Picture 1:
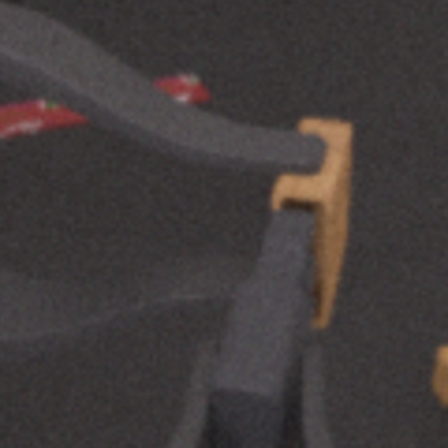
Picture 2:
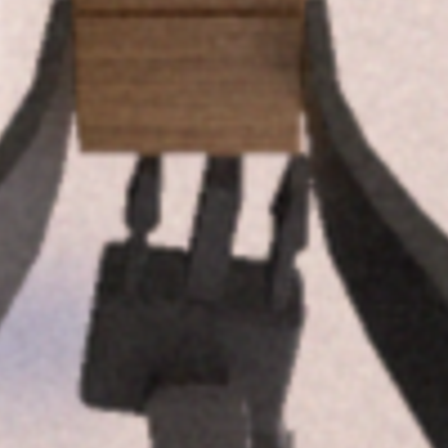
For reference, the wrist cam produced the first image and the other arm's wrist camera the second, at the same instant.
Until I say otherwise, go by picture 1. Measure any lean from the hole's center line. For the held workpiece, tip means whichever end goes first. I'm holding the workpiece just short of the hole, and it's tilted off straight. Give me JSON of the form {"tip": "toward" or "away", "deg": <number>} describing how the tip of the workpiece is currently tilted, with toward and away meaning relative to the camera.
{"tip": "toward", "deg": 9}

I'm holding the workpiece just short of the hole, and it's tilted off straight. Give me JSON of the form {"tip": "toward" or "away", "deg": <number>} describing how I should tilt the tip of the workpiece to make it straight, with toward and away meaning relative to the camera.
{"tip": "away", "deg": 9}

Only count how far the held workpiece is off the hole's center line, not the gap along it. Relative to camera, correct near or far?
Far

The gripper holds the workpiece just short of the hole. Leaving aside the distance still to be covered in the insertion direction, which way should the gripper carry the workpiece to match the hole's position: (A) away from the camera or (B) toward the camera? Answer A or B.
A
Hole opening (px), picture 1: (300, 260)
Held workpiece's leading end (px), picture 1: (295, 259)
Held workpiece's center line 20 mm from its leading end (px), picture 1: (273, 347)
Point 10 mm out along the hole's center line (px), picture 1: (291, 292)
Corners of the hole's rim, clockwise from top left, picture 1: (279, 196), (325, 202), (321, 322), (277, 315)
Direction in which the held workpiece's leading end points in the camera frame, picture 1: [0.21, -0.45, 0.87]
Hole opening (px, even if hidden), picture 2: (190, 122)
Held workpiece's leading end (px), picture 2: (226, 163)
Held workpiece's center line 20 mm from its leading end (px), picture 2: (202, 281)
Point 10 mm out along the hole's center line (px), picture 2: (191, 184)
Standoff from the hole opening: 0.67 cm
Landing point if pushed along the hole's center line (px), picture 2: (226, 121)
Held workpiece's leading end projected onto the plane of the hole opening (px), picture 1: (301, 238)
